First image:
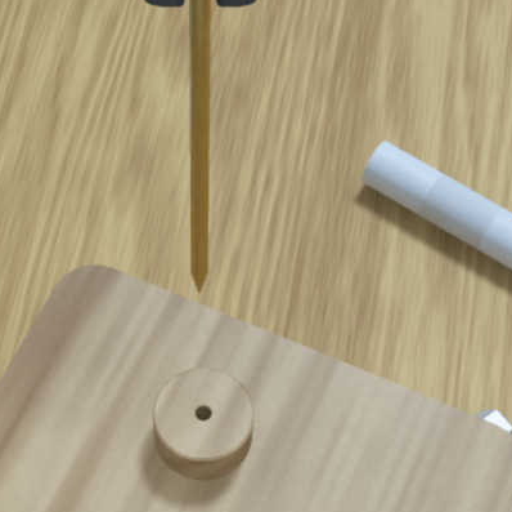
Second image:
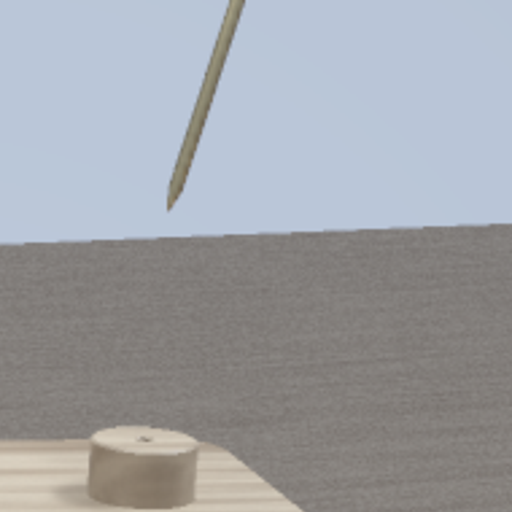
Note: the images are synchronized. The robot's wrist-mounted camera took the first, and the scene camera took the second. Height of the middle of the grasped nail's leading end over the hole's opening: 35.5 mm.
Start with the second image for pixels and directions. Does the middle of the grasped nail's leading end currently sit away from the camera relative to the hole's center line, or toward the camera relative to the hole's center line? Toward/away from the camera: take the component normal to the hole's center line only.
Away
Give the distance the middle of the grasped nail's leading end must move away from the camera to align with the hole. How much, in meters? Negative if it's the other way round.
-0.0020
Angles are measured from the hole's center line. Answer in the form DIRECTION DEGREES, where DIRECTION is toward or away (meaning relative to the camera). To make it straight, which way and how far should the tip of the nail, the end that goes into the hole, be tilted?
away 13
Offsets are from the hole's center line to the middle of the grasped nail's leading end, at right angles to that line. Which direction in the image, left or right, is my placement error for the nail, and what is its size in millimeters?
Right, 1.3 mm
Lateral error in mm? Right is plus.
1.3 mm
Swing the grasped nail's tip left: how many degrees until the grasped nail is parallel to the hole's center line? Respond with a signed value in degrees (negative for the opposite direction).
-14
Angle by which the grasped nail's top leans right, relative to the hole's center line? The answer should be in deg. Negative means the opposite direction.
14
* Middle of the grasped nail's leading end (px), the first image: [199, 291]
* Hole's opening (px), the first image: [203, 412]
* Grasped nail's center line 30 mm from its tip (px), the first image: [199, 91]
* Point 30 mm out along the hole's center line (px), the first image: [203, 326]
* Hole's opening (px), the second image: [144, 439]
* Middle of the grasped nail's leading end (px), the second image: [168, 211]
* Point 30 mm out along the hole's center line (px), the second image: [157, 248]
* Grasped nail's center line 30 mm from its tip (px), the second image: [230, 22]
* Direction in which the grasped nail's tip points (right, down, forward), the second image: [-0.31, 0.95, 0.10]
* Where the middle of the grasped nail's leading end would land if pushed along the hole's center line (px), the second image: [152, 436]
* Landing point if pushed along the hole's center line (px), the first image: [199, 400]
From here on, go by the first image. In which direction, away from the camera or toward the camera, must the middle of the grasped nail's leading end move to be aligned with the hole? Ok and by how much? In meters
Toward, 0.0023 m
